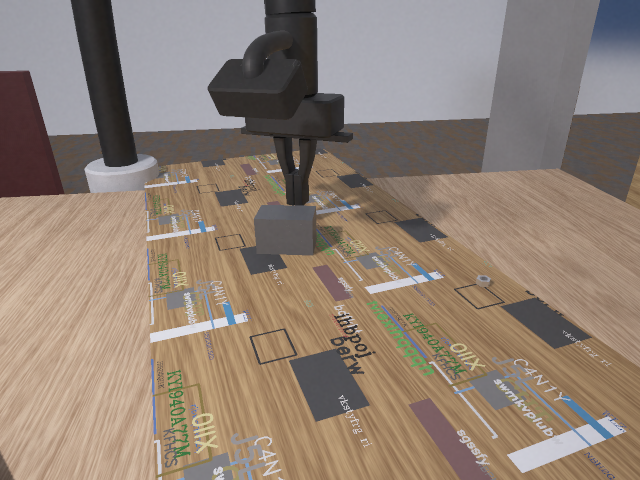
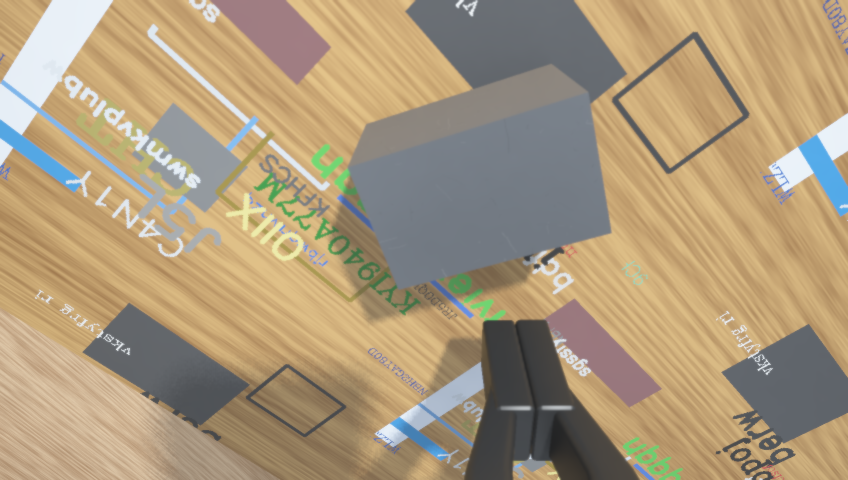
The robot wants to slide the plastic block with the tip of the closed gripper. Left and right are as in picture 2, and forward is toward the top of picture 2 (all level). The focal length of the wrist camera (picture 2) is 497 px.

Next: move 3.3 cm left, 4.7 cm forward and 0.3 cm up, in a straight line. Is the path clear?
No

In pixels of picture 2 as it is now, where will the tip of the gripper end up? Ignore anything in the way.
(390, 192)

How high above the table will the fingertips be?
2.7 cm

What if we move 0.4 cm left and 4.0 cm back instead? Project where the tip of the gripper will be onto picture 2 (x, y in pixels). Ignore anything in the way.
(490, 441)
